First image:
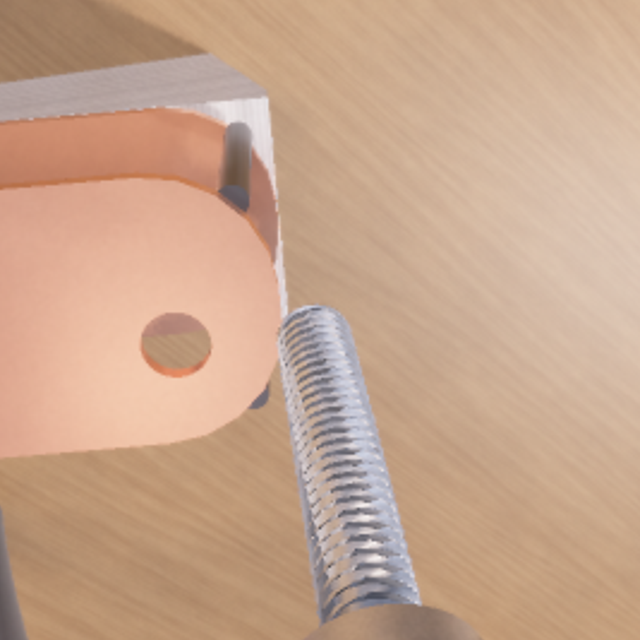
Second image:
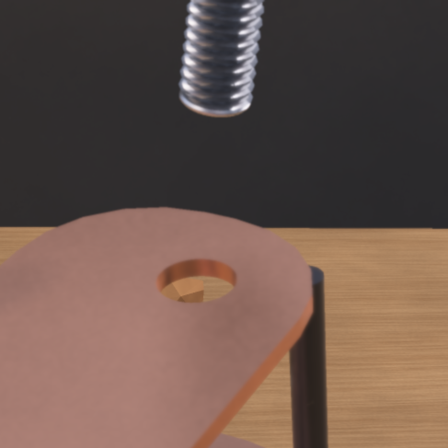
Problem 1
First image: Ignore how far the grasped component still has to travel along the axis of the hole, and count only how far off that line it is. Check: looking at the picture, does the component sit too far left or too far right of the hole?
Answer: Too far right
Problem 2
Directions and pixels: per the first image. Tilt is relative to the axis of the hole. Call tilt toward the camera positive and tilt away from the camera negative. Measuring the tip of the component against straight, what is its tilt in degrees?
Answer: +8°
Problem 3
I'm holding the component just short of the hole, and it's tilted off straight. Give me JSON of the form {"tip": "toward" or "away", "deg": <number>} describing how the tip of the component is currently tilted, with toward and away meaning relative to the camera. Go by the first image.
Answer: {"tip": "toward", "deg": 8}
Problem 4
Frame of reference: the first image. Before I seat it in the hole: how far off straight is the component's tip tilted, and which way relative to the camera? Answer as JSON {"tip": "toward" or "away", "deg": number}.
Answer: {"tip": "toward", "deg": 8}
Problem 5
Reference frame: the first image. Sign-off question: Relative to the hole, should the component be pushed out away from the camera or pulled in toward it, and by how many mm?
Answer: Out away from the camera, 9.8 mm
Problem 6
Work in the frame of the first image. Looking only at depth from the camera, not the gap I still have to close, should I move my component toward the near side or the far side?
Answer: Toward the far side.
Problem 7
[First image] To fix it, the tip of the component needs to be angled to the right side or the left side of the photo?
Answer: It needs to be angled to the right side.
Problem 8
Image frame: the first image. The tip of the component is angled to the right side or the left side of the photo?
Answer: It is angled to the left side.
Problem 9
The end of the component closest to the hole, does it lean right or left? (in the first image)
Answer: It leans left.
